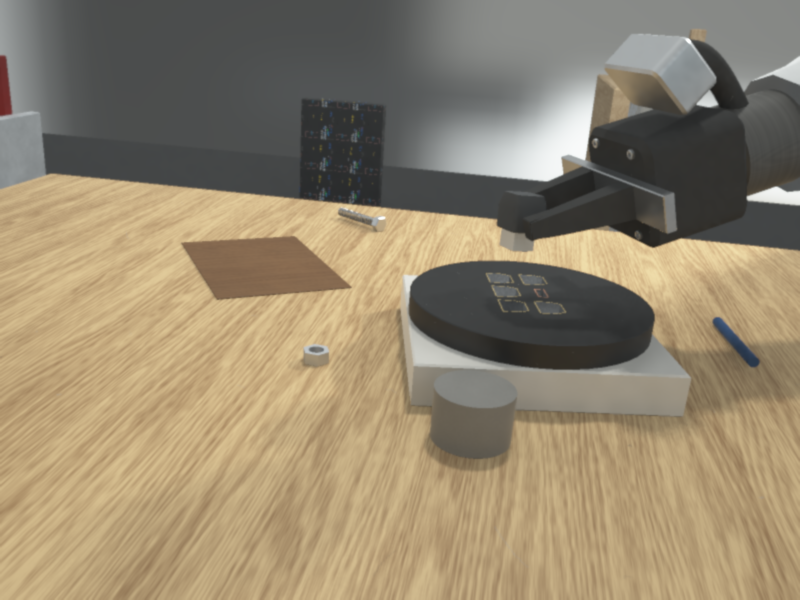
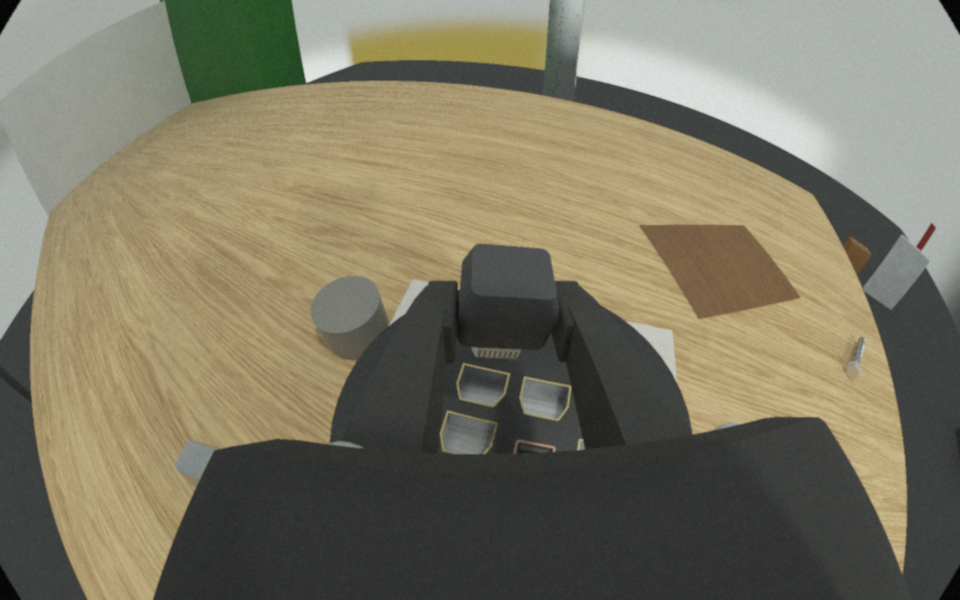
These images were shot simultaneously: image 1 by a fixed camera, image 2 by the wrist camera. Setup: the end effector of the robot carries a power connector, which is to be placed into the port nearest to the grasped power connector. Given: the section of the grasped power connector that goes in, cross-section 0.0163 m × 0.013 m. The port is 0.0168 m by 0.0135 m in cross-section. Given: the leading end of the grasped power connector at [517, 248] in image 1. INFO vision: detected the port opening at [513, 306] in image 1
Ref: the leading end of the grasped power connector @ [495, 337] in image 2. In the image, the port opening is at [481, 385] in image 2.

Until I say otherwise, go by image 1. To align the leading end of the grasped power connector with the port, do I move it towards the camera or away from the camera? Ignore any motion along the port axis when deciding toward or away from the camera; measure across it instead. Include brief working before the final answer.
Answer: Image 1: tip at [517, 248], port at [513, 306]
Image 2: tip at [495, 337], port at [481, 385]
Let g be the gap along the axis, d the offset away from image 1's camera, and s the offset to the right in image 1
s ≈ -1.9 mm
In image 1 it looks 30.0 mm out along the axis: 0.94 g + 0.34 d = 30.0
In image 2 it looks 3.9 mm across the axis (right is positive): 0.9 d - 0.44 s = 3.9
Solving: g = 30.7 mm, d = 3.4 mm
Answer: Towards
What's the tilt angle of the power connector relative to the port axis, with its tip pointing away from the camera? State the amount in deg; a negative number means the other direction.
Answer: -6
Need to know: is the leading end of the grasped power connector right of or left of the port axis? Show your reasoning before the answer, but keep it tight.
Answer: Tip at [517, 248], port at [513, 306]
Gap along the axis ≈ 30.7 mm
Pushed straight in, it lands at [510, 303]
Its miss has a component of 3.5 px left
Scale that way ≈ 1.89 px/mm
Offset = 3.5 / 1.89 = 1.9 mm
Answer: Left
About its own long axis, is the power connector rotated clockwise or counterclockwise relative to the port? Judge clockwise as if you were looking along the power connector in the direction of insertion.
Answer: Counterclockwise
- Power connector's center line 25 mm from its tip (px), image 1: [523, 201]
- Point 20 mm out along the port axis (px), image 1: [518, 270]
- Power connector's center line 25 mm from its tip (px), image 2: [510, 281]
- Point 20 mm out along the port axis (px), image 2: [481, 357]
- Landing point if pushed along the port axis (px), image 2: [492, 385]
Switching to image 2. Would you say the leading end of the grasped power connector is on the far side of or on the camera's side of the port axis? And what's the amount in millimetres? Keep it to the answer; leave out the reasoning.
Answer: Far side, 0.3 mm
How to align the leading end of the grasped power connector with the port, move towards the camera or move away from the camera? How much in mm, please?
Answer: Towards, 0.3 mm
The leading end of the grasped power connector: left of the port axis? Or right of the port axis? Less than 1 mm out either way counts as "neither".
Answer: Right
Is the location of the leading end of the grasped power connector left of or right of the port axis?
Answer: Right
